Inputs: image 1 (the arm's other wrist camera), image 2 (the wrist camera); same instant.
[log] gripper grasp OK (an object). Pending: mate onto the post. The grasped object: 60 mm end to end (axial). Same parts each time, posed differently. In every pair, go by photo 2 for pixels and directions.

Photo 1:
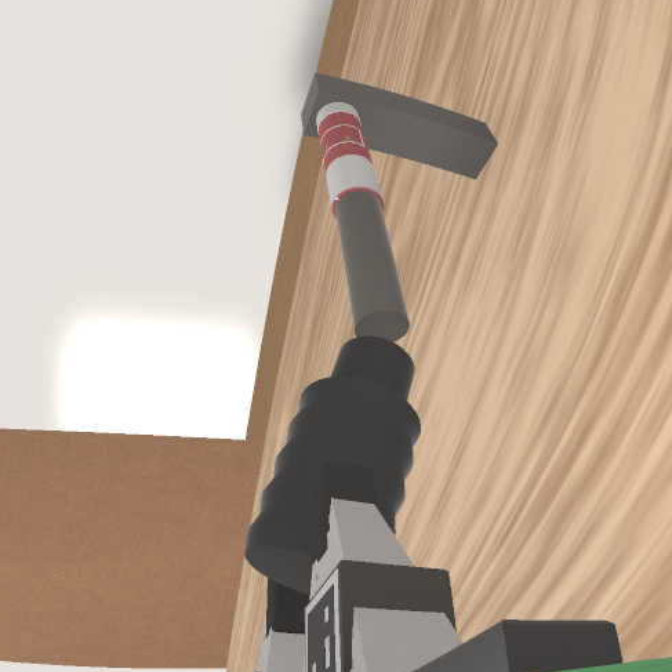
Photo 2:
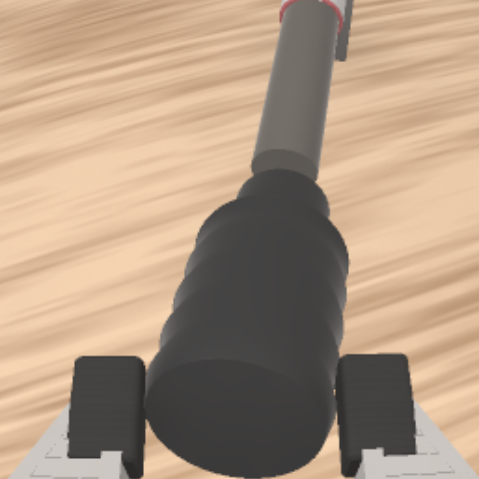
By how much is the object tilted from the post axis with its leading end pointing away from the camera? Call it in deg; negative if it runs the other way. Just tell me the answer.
22
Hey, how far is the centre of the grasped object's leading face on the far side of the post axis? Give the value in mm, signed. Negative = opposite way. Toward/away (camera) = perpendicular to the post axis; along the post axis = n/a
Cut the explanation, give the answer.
-4.3
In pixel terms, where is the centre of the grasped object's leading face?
[282, 209]

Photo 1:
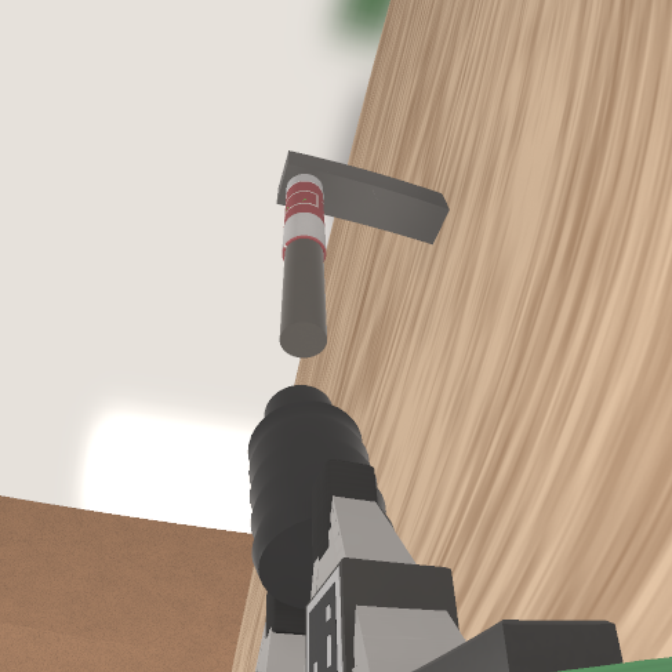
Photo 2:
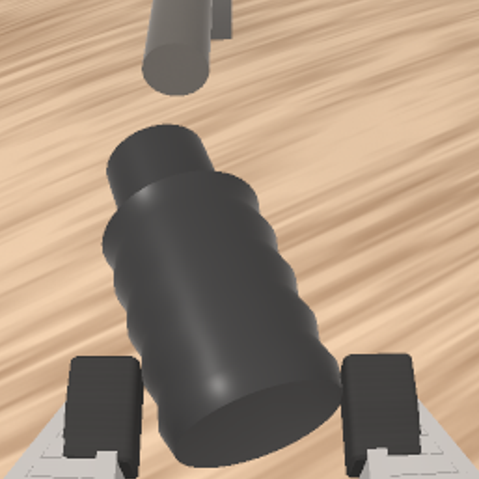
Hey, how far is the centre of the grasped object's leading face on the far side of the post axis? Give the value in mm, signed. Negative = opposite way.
-0.2
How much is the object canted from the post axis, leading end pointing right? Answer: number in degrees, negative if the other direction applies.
-19
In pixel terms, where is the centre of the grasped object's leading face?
[155, 162]
